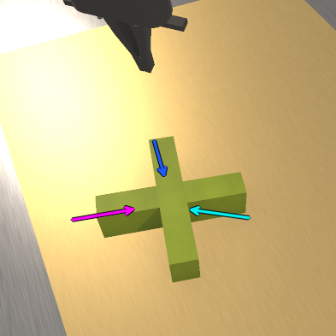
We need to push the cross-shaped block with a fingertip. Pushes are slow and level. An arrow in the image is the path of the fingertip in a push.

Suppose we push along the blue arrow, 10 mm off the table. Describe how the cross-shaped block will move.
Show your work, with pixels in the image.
The push goes from [154, 141] to [163, 174].
In the image, it goes mostly down.
The center of mass is at [172, 204]. Projected to the push's height, it's at [173, 208].
The push's line passes through the center of mass.
Pushing down, through the center of mass, slides it with almost no turn.
Answer: It slides along with almost no turn.
